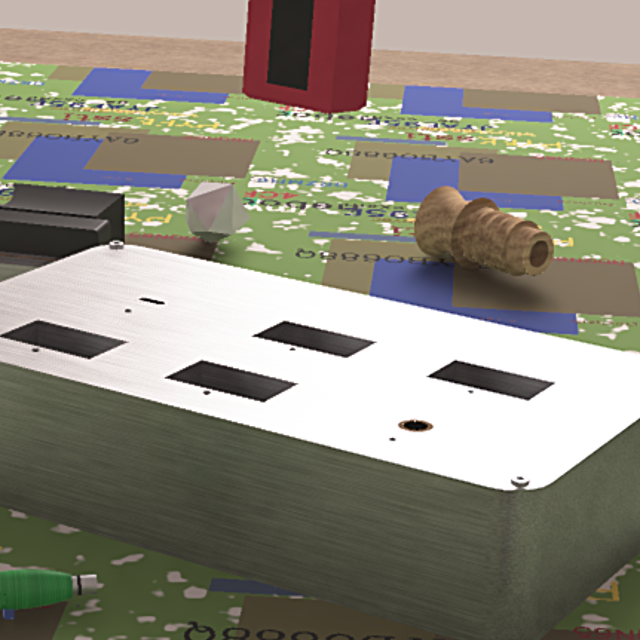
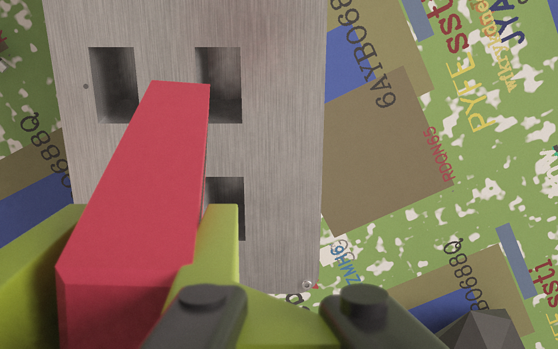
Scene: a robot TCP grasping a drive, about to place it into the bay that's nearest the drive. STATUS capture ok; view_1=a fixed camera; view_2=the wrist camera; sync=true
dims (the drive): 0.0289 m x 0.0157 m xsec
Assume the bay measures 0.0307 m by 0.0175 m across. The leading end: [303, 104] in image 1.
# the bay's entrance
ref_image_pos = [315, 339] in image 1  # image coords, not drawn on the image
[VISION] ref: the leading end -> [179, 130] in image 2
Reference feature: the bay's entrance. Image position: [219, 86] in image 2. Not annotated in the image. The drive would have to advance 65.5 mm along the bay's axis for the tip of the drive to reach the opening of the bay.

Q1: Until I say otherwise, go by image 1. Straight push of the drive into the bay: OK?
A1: No. Swing the drive's tail end 3° left and 5° closer to the camera, pivoting on its leading end. Roll it 6° counterclockwise, as seen from its tail end. Move the drive 4.9 mm right and 2.2 mm farther from the camera. Then guide it straight in.
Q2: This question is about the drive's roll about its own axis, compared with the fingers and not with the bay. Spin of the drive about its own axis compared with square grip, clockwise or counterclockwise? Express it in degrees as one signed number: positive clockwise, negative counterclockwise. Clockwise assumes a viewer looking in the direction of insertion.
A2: 6
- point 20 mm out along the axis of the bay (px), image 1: [317, 269]
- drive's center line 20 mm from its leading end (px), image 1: [309, 27]
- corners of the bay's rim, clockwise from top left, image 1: [250, 336], [284, 320], [379, 341], [346, 358]
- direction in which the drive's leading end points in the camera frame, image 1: [-0.10, 0.95, 0.29]
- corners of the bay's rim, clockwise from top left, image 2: [194, 46], [240, 46], [242, 123], [199, 123]
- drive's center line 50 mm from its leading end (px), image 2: [162, 207]
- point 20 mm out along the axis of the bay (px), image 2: [213, 99]
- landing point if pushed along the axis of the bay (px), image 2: [207, 78]
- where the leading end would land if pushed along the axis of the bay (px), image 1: [296, 341]
